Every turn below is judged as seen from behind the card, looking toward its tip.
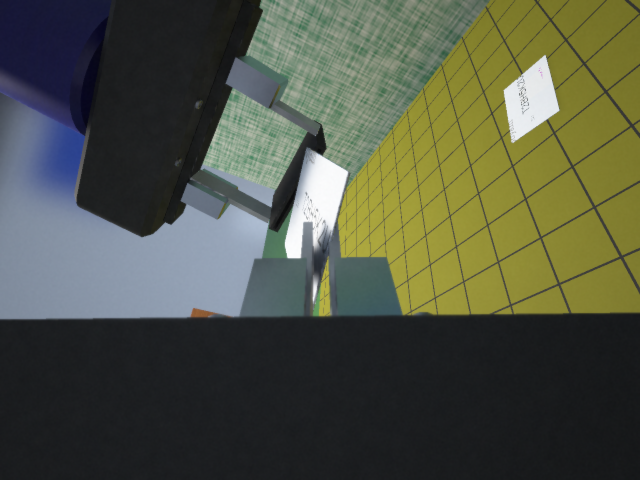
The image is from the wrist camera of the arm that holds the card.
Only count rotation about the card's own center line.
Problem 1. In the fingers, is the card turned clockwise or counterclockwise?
Clockwise
